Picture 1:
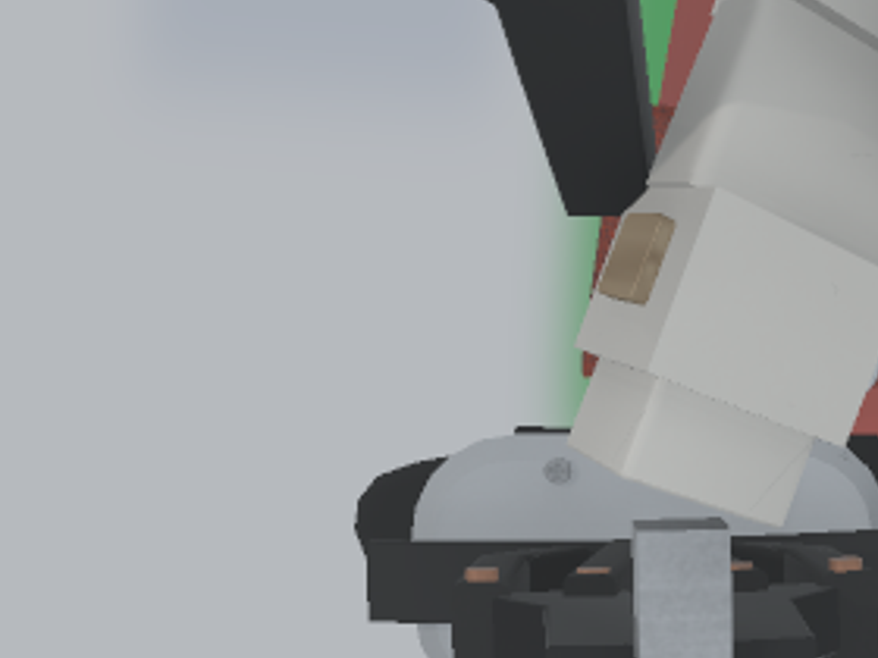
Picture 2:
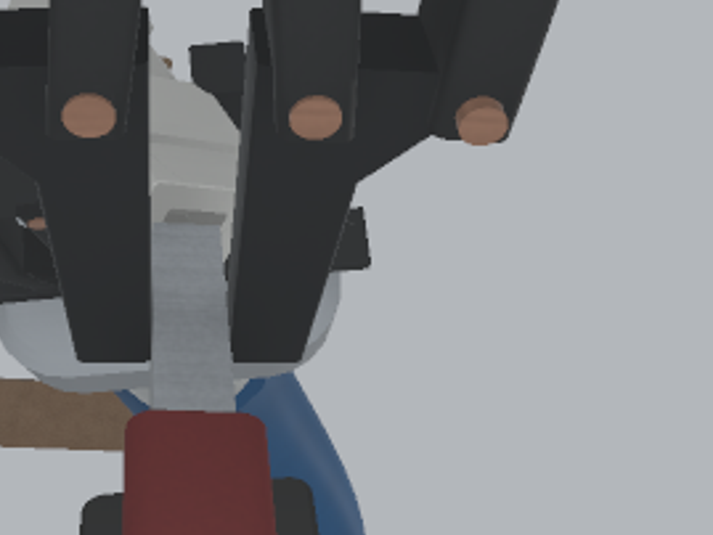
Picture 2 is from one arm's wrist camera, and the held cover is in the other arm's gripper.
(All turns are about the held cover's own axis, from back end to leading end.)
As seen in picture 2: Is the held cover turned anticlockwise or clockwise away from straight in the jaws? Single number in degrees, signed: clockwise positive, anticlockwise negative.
32
